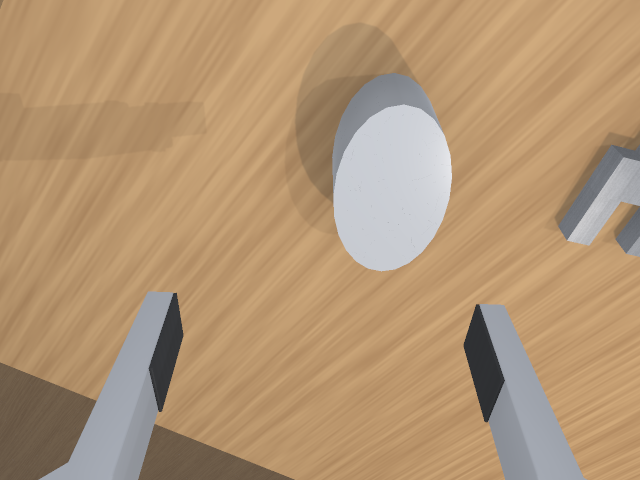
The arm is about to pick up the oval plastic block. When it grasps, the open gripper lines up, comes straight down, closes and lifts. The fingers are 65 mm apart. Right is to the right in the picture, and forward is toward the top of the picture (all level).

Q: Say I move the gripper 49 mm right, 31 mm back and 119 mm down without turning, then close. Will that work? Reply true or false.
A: false
